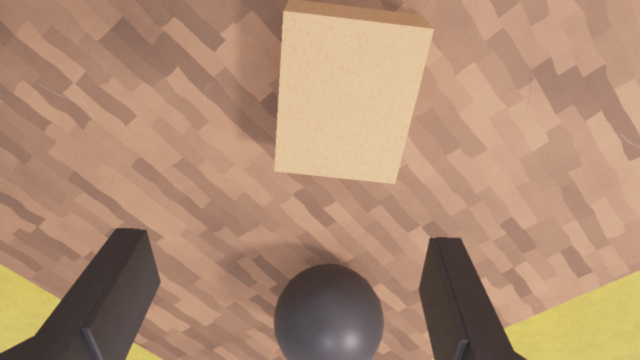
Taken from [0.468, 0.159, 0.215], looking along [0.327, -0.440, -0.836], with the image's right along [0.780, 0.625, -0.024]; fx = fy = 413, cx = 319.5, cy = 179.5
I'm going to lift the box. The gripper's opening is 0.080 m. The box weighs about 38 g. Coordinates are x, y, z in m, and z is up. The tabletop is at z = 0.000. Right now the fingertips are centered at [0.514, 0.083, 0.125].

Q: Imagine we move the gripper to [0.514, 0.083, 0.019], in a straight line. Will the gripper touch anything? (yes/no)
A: yes
